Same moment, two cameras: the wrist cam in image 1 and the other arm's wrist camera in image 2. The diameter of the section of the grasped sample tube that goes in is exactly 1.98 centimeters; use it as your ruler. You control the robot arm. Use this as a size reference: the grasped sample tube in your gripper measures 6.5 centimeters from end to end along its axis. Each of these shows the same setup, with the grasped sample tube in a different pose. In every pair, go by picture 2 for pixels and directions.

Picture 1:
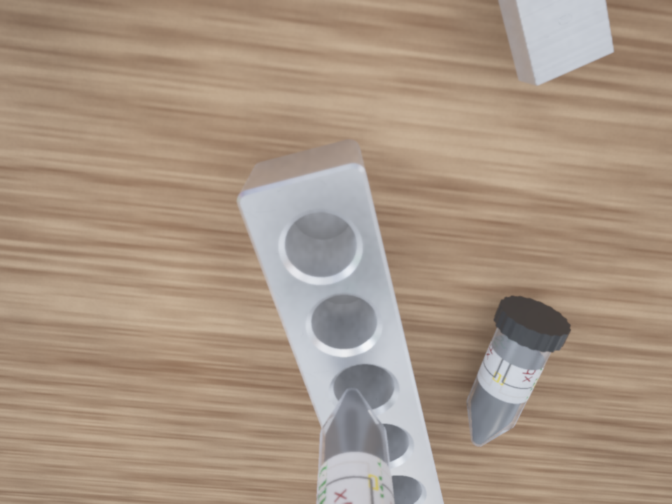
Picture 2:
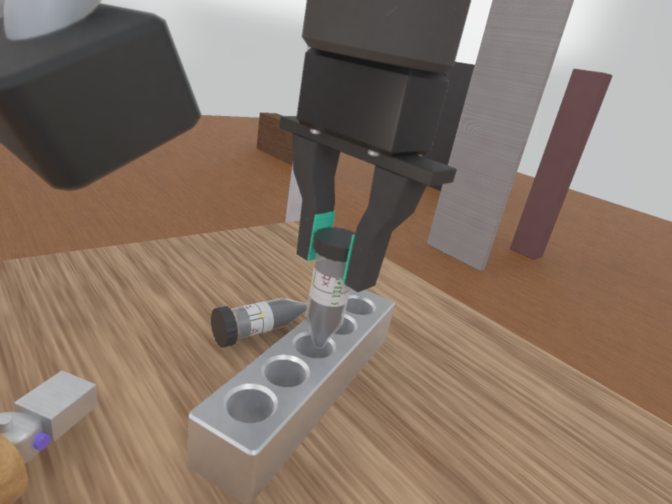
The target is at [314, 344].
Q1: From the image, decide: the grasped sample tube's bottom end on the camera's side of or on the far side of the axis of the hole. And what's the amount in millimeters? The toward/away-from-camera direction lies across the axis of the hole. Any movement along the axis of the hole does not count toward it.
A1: 3.5 mm to the camera's side
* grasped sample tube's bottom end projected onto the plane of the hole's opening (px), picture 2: [318, 348]

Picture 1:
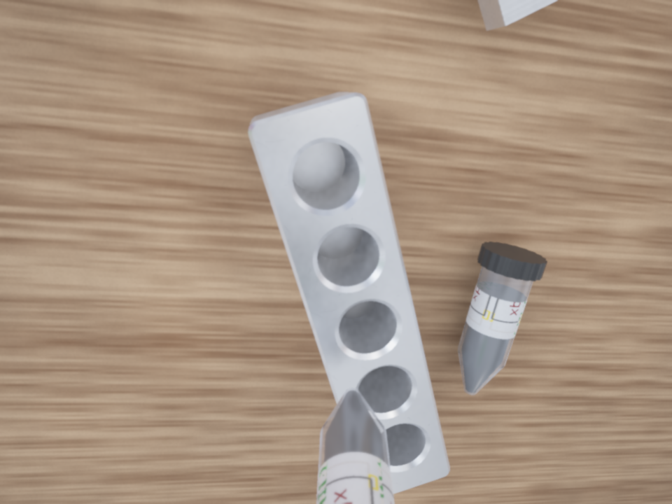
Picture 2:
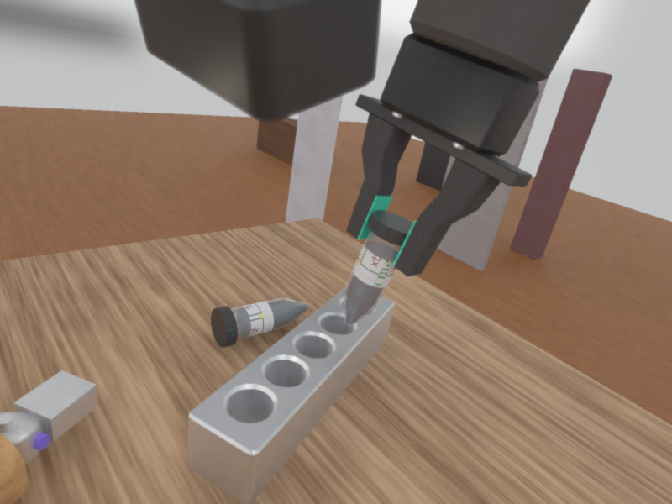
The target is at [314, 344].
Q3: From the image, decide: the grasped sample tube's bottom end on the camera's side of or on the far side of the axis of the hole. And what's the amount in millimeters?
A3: 7.9 mm to the far side
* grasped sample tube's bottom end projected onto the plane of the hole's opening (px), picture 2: [344, 341]

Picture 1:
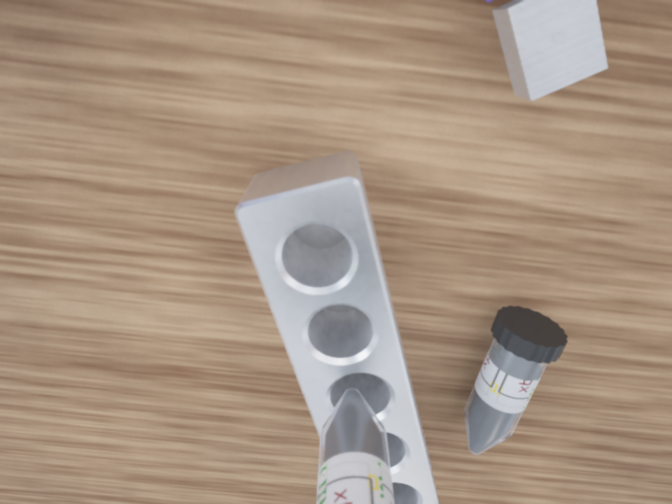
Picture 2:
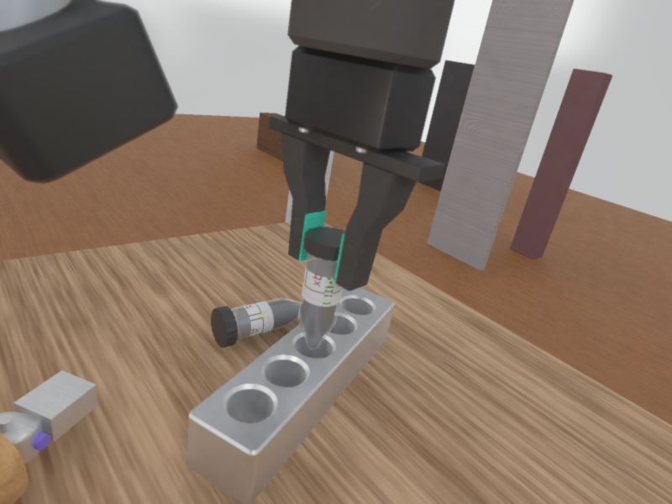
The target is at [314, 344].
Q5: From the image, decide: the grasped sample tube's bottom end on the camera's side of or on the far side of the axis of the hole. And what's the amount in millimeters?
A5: 5.6 mm to the camera's side
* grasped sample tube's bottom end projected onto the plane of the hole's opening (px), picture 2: [311, 350]
